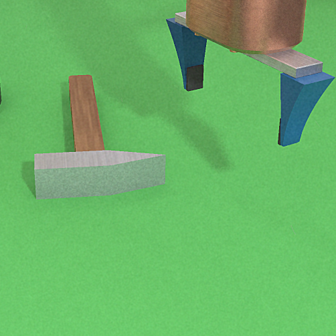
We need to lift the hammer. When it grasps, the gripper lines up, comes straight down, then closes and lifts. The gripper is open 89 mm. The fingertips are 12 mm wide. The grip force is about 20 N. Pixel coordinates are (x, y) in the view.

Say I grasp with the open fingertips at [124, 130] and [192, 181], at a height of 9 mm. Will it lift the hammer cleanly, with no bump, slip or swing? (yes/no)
no
